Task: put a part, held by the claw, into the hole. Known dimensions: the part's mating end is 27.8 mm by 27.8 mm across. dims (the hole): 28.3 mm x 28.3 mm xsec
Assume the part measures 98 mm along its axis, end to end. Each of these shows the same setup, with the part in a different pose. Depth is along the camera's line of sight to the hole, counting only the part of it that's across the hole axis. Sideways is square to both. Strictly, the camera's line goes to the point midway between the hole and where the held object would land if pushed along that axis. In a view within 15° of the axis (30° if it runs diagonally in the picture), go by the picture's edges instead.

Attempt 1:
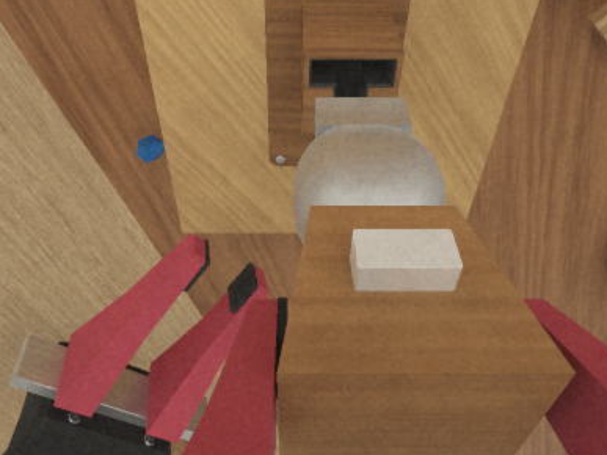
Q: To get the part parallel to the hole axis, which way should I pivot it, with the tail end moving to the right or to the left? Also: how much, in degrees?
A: 0 degrees
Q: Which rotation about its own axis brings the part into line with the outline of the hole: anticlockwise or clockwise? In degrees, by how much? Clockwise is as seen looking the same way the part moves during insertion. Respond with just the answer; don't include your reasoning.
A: 0 degrees
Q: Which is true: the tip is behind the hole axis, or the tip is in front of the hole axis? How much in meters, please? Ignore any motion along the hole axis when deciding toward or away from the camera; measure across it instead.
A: 0.0000 m
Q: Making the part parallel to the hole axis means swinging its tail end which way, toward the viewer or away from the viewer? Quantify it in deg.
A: 0 degrees
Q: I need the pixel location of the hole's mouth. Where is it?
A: (350, 96)
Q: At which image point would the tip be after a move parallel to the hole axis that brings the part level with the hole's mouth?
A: (350, 96)
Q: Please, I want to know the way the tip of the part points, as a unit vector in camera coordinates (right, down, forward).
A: [0.00, -0.67, 0.74]

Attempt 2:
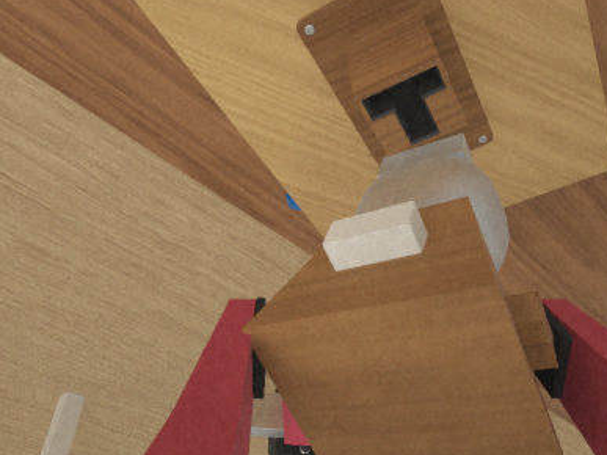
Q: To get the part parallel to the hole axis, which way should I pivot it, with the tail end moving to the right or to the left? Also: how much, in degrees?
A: 11 degrees right
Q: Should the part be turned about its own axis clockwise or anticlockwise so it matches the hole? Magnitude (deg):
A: 1 degree anticlockwise
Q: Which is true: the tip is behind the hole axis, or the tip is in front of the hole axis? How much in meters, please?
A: 0.0056 m behind
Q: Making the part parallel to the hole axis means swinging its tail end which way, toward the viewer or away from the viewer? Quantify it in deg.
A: 20 degrees away
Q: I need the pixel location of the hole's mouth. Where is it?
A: (412, 112)
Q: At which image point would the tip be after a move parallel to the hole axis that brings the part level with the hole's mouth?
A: (418, 122)
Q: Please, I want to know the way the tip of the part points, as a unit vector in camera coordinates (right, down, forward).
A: [0.30, -0.45, 0.84]

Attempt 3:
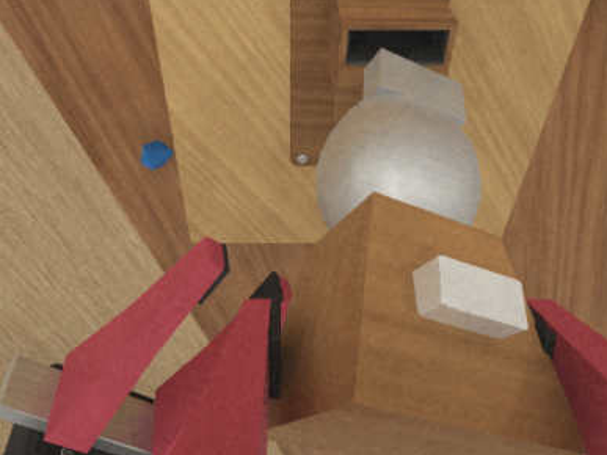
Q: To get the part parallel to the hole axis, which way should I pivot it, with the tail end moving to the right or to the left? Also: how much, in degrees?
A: 12 degrees right
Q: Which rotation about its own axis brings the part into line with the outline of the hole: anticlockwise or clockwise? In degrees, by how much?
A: 25 degrees anticlockwise
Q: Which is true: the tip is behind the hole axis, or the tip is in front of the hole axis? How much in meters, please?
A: 0.0023 m behind
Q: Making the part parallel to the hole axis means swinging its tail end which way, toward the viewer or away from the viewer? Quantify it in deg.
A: 12 degrees toward
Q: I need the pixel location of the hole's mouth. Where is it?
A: (392, 76)
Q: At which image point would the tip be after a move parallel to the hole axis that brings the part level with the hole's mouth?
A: (391, 83)
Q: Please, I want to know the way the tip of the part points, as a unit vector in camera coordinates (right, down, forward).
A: [0.11, -0.82, 0.57]

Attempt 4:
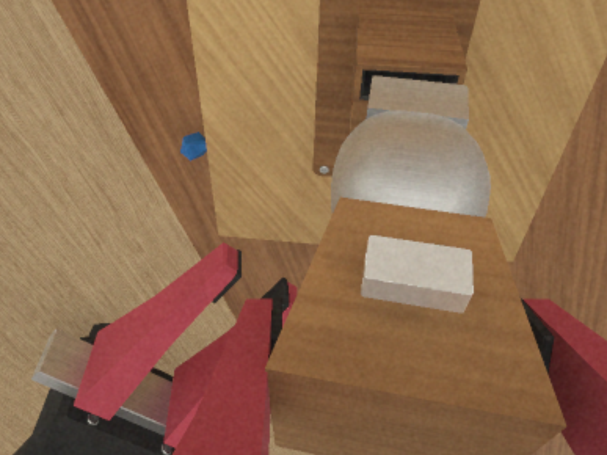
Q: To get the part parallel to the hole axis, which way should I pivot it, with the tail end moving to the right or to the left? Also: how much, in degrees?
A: 6 degrees right
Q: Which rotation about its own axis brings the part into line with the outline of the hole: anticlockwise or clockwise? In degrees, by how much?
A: 0 degrees
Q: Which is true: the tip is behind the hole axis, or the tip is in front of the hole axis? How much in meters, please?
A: 0.0045 m in front
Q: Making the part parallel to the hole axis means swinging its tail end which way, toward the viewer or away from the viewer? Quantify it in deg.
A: 6 degrees toward
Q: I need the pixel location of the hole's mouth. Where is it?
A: (403, 112)
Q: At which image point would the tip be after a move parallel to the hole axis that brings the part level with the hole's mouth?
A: (410, 99)
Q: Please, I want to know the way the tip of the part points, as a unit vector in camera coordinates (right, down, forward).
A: [0.20, -0.74, 0.64]
